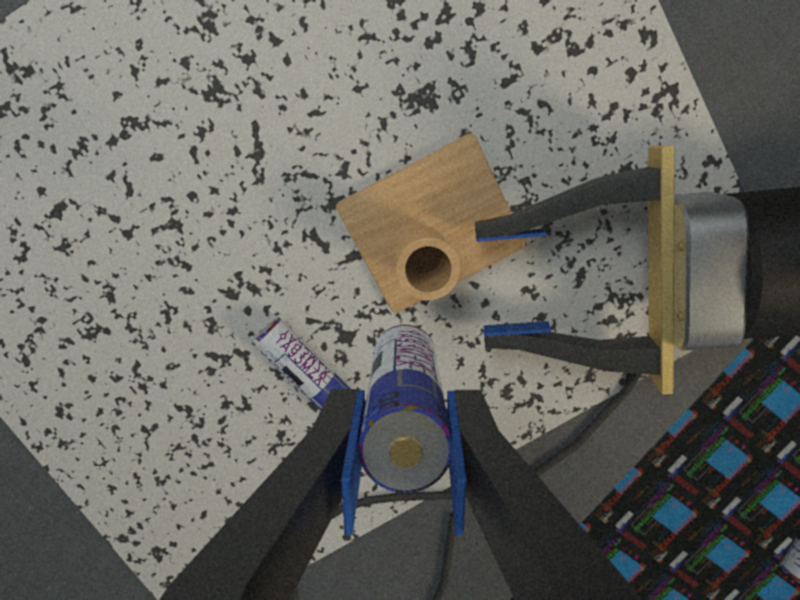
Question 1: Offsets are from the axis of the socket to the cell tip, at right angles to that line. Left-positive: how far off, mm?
13.0 mm
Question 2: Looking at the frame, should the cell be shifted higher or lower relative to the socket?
Higher
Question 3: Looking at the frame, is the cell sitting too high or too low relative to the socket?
Too low
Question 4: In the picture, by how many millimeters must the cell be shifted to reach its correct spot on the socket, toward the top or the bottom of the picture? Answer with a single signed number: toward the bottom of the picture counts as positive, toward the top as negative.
-15.4 mm
